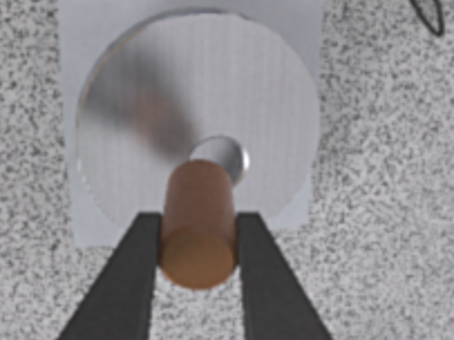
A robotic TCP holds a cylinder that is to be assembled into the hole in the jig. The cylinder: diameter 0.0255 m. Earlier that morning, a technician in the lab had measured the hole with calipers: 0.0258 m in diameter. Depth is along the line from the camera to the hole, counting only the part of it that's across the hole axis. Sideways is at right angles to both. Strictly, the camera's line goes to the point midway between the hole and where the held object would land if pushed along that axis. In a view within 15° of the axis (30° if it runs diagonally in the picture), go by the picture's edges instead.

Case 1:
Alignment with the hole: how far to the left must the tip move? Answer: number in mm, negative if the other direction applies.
-10.7
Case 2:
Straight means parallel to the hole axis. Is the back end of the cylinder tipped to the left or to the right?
left
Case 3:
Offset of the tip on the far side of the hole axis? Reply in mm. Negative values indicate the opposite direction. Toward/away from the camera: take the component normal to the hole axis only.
-9.0
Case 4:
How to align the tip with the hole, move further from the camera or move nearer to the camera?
further
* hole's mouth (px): (217, 165)
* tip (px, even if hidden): (199, 186)
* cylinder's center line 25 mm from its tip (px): (198, 218)
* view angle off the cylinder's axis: 27°
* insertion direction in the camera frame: [-0.22, -0.24, 0.95]
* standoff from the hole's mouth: 25.2 mm
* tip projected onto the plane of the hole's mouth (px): (187, 161)
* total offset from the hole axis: 14.0 mm
